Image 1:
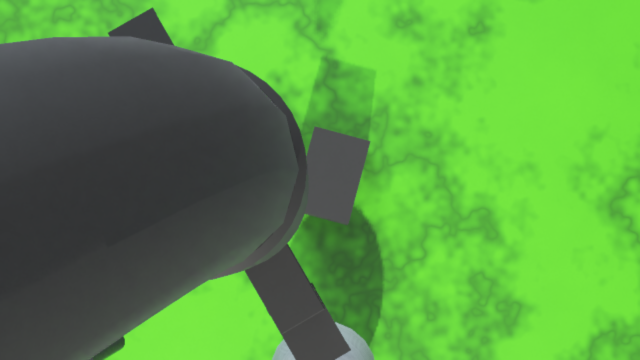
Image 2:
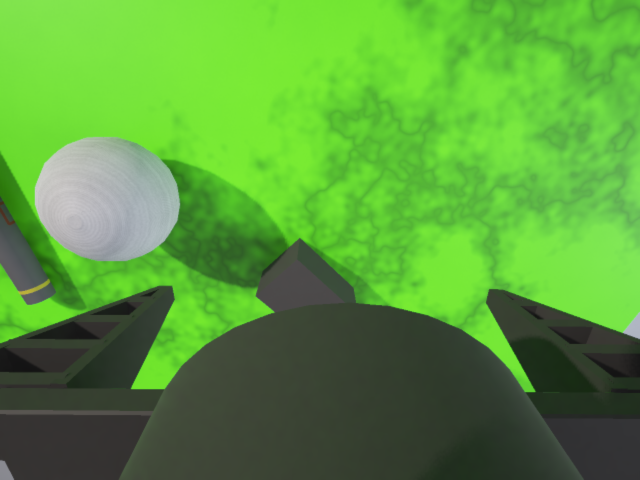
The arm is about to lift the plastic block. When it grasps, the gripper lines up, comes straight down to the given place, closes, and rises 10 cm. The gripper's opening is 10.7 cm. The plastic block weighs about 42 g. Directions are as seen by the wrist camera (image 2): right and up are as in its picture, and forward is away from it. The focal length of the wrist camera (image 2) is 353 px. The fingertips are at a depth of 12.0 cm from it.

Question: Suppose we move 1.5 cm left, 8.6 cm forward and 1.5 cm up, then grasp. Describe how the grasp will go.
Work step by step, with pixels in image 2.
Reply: Open fingertips: (209, 244) and (391, 246)
Their height above the table: 0.8 cm
Way in: clear.
The fingers overlap it by 2.1 cm from their tips.
They meet a corner or a slope.
That's too steep for friction to hold.
Answer: It slips out as the fingers close.

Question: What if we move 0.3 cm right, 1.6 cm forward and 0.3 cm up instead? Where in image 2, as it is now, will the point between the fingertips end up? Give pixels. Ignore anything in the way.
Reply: (337, 280)

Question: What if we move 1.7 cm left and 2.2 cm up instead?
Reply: (281, 230)

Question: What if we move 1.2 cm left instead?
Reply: (297, 294)

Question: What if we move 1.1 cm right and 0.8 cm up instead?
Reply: (363, 270)

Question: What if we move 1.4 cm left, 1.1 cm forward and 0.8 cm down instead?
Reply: (293, 310)

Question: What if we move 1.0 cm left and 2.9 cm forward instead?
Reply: (304, 283)

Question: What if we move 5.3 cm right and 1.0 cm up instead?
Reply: (487, 263)

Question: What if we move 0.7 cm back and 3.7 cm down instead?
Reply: (331, 412)
